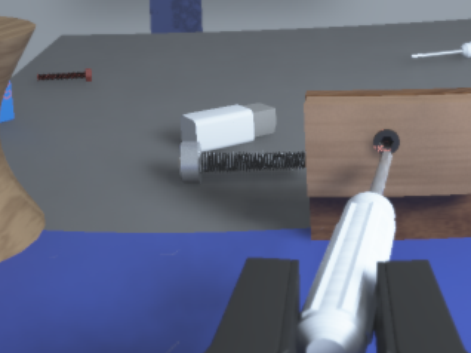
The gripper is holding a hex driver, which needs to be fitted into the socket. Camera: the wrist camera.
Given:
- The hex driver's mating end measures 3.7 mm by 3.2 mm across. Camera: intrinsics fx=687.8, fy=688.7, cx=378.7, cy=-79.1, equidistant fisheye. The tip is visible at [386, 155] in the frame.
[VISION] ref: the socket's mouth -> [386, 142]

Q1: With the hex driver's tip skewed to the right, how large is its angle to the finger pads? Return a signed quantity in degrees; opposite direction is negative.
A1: 8.7
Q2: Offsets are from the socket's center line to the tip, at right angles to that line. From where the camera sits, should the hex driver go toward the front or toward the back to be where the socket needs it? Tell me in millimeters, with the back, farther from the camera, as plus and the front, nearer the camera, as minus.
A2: -2 mm
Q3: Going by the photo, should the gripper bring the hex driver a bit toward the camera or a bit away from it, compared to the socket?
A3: A bit toward the camera, 2 mm.
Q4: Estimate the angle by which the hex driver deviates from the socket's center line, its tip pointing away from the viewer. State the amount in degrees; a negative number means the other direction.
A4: 1.3
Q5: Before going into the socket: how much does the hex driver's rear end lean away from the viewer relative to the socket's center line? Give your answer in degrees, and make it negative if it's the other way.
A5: -1.3
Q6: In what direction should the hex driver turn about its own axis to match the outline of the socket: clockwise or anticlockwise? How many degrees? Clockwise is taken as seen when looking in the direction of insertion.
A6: Can't tell exactly from this view: probably between 2.0° clockwise and 31.0° anticlockwise. A closer look or another angle would help.
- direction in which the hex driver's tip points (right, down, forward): [0.10, 0.03, 0.99]
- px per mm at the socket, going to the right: 3.0
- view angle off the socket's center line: 18.1°
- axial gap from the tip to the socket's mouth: 0.7 cm
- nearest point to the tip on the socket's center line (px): [386, 149]
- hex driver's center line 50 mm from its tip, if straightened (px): [388, 219]
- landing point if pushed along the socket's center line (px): [386, 148]
